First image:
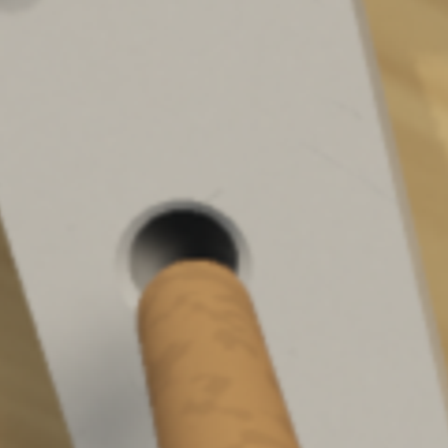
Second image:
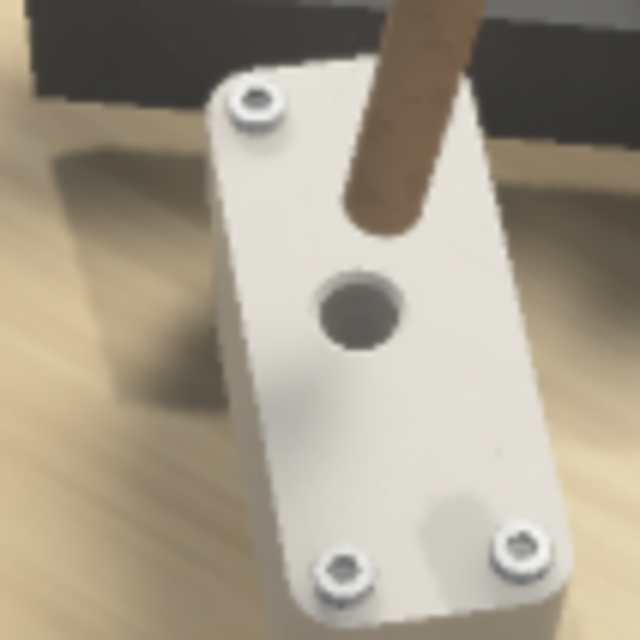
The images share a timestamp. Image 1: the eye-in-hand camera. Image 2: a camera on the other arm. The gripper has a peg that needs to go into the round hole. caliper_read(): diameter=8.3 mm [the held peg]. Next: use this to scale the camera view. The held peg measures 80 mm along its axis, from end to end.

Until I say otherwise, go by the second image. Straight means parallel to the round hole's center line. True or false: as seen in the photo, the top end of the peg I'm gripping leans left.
False
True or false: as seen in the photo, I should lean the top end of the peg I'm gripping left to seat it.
True
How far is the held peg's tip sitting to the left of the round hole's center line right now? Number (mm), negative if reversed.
-1.7
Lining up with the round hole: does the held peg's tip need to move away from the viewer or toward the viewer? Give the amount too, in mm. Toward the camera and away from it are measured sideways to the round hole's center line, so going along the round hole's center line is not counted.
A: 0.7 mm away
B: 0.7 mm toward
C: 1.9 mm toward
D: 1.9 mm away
C
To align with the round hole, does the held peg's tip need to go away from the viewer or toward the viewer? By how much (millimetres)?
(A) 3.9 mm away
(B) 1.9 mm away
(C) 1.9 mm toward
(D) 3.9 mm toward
C
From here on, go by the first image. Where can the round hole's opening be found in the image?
(183, 267)
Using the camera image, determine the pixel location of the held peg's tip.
(195, 318)
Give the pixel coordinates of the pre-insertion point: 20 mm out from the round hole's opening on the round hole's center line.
(170, 360)
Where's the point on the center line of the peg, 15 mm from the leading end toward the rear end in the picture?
(214, 395)
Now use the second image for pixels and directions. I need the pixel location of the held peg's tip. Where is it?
(381, 203)
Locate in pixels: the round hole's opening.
(358, 311)
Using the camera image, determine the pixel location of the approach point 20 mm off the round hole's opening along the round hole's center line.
(365, 200)
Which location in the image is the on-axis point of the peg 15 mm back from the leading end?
(407, 112)
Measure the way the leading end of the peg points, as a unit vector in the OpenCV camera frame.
[-0.13, 0.42, 0.90]
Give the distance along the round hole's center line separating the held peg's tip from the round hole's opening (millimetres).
17.0
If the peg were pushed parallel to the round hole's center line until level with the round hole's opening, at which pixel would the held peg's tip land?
(375, 297)
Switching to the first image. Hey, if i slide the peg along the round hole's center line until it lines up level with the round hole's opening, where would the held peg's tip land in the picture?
(204, 243)
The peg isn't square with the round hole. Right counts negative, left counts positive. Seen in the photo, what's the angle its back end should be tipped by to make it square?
7°
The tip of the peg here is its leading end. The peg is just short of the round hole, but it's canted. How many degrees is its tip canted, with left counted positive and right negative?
+7°
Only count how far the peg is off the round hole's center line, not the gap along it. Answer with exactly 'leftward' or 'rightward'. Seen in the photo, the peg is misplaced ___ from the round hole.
rightward
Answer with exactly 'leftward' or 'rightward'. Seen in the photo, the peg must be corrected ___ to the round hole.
leftward
